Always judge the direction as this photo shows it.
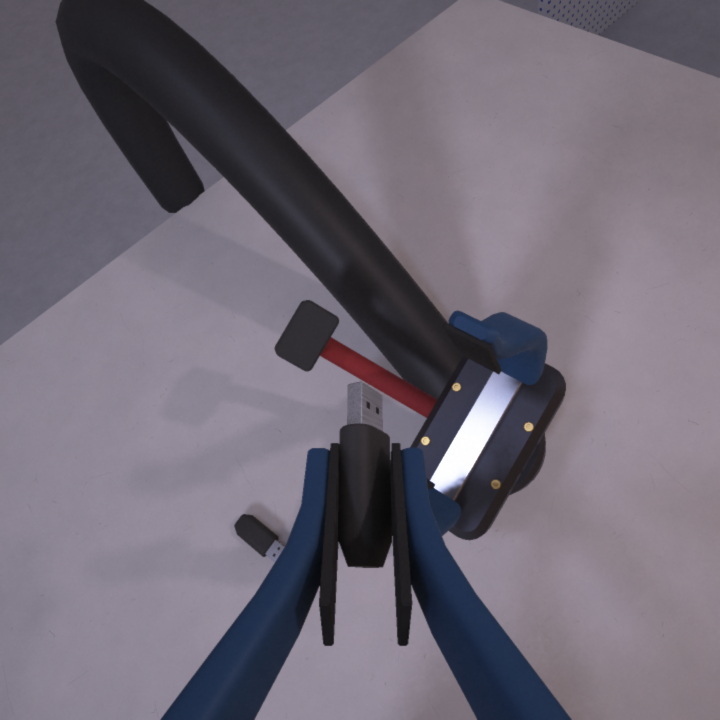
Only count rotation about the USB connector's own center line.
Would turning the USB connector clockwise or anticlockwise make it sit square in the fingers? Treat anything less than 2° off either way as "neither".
clockwise

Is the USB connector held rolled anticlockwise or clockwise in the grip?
anticlockwise
